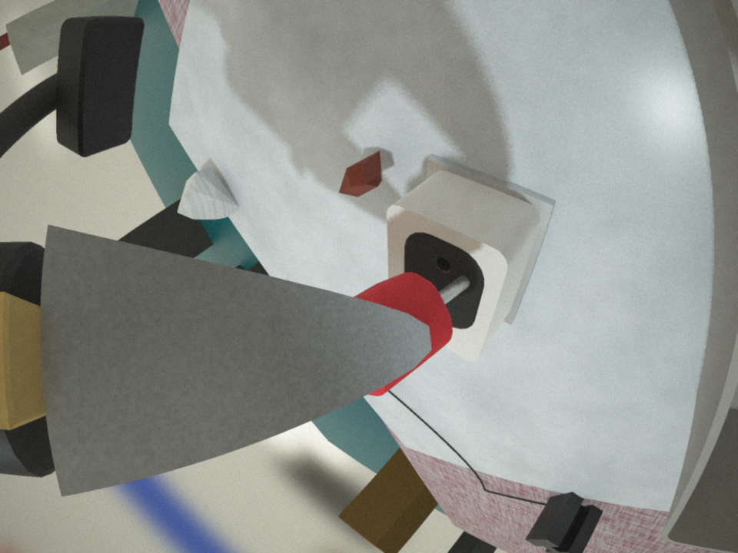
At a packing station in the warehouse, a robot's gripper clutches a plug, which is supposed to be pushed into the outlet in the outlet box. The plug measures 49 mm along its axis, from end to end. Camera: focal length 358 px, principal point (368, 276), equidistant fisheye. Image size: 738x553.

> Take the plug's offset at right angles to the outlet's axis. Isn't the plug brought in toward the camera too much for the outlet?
Yes

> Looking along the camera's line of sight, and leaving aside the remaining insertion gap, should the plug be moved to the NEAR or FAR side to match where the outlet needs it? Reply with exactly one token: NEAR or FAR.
FAR

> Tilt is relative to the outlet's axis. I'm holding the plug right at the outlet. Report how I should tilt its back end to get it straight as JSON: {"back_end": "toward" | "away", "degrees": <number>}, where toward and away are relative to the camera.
{"back_end": "away", "degrees": 3}

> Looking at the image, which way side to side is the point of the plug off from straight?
Right

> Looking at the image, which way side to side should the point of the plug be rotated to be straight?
Left

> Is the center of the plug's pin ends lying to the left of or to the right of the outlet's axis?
right

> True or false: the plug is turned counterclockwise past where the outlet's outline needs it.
False

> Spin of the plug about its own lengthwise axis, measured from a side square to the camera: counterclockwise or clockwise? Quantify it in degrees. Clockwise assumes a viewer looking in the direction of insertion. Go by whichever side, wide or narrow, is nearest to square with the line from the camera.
13° clockwise

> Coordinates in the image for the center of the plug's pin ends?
(446, 286)

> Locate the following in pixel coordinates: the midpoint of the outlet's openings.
(440, 284)

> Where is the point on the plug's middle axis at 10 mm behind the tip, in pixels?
(428, 299)

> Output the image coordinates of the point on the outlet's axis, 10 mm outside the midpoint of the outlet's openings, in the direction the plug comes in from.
(424, 301)

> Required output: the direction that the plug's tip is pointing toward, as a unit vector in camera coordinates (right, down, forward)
[0.75, -0.42, 0.51]

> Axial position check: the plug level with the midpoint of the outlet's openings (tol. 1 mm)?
yes

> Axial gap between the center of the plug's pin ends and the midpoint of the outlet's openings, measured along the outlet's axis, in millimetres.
0.6 mm

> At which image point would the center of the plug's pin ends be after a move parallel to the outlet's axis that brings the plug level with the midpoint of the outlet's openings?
(447, 285)
